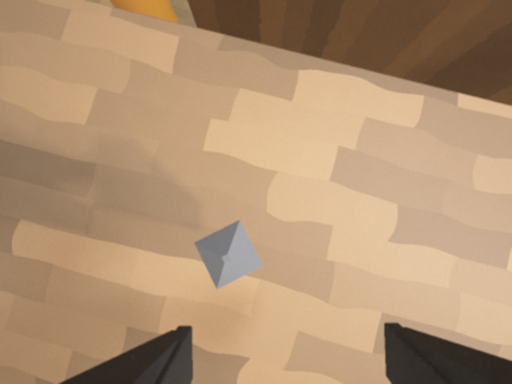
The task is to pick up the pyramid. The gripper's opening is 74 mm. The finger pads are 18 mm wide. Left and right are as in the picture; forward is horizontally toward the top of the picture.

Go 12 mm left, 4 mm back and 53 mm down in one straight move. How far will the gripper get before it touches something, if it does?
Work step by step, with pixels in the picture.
Path of the gripper's tip: [288, 350] to [257, 304]
Height above the table: 101 mm to 48 mm
Nothing is in the way.
Answer: All the way
